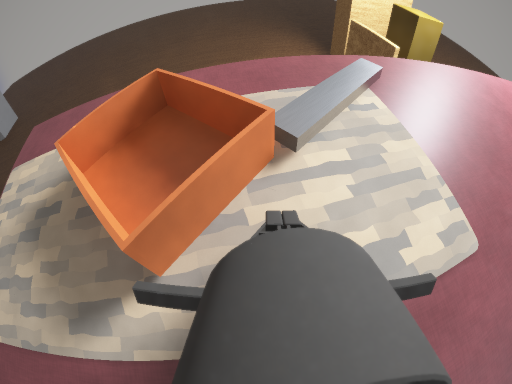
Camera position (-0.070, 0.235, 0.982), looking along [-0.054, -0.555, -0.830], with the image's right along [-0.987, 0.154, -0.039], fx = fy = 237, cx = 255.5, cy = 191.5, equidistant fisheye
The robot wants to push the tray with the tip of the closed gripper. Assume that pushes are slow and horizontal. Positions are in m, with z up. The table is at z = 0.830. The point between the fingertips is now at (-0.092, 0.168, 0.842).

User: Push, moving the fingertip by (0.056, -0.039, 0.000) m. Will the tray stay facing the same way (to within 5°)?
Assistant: Yes
